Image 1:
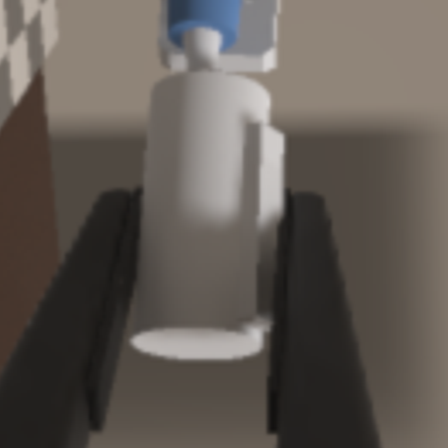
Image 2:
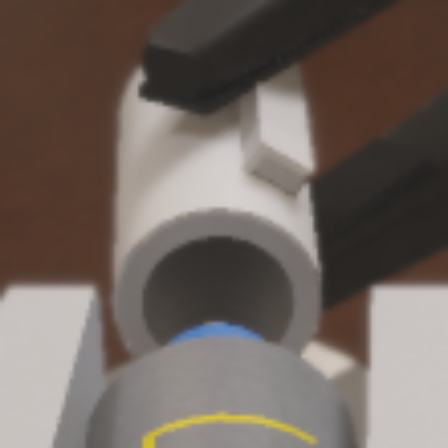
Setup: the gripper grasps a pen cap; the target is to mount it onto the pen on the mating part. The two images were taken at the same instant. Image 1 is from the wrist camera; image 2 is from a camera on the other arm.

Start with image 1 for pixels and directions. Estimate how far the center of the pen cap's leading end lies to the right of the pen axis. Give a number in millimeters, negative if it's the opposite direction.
1.4
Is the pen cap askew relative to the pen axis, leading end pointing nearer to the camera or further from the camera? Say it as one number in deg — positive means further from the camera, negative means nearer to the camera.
0
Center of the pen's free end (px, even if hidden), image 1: [199, 77]
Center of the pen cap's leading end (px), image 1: [210, 94]
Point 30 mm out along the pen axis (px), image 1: [185, 317]
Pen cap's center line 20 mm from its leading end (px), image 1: [201, 252]
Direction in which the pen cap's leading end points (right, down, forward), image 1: [0.01, -0.91, 0.41]
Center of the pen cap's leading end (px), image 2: [218, 304]
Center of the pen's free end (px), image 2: [215, 340]
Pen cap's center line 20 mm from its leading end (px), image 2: [212, 178]
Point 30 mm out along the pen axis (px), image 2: [207, 154]
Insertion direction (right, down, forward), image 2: [0.10, 0.47, -0.88]
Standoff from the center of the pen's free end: 2.4 mm
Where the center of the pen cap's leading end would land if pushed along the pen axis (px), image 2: [219, 321]
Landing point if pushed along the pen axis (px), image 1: [211, 76]
